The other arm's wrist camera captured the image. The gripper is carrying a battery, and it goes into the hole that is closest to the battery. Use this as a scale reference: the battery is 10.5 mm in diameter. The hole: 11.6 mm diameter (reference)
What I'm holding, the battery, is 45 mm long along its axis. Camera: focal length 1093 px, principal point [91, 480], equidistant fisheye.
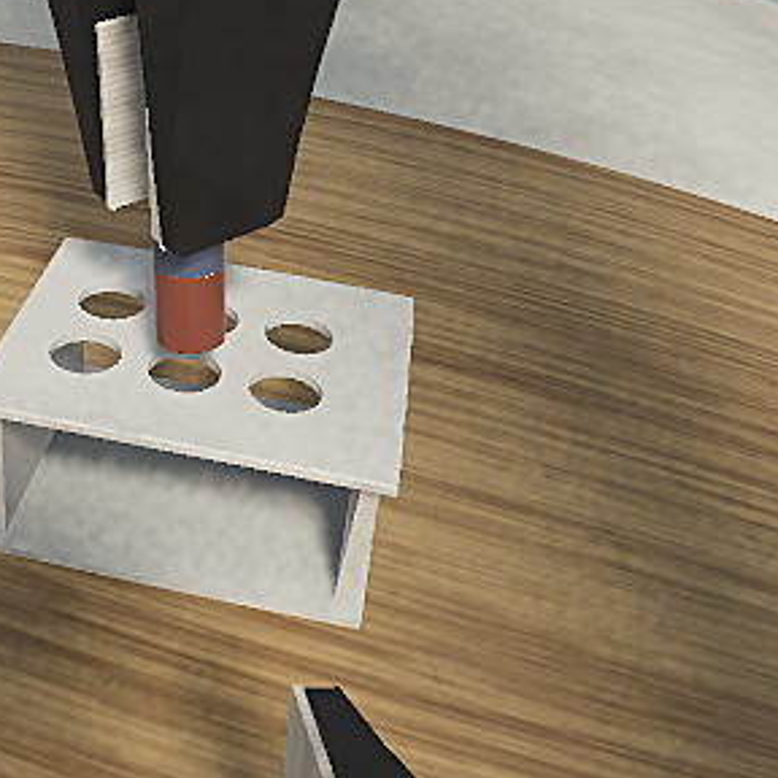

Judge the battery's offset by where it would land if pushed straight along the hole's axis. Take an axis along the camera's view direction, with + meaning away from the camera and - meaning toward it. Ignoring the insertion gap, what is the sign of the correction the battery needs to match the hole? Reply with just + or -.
+

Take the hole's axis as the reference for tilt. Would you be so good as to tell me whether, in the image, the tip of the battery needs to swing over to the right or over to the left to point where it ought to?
It needs to swing 6° over to the left.

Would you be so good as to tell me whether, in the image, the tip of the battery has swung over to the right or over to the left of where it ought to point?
It has swung 6° over to the right.

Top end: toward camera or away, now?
away

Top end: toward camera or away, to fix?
toward

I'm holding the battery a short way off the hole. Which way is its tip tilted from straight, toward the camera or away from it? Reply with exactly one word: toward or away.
toward
